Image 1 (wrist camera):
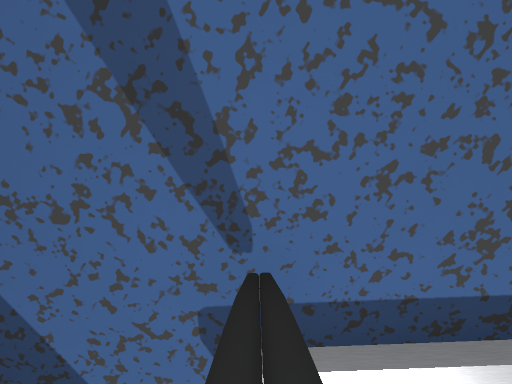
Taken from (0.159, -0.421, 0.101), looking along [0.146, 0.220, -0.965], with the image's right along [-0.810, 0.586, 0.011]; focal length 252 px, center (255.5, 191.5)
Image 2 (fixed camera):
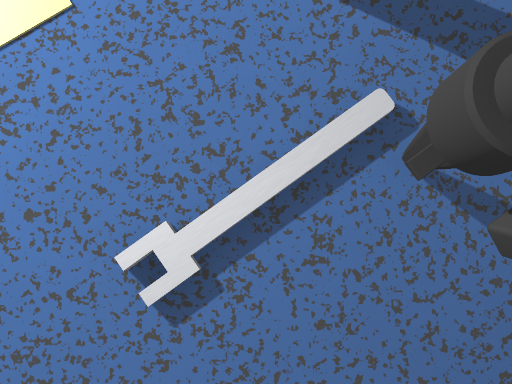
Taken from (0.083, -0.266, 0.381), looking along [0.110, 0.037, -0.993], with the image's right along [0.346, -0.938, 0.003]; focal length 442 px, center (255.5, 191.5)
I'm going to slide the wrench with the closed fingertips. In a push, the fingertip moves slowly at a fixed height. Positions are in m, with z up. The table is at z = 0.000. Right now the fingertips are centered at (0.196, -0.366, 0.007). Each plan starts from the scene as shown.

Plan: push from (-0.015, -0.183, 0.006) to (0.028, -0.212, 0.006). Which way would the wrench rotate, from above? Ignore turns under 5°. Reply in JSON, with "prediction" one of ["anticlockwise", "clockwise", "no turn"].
{"prediction": "no turn"}

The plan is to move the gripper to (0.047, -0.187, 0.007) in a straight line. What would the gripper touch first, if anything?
The wrench
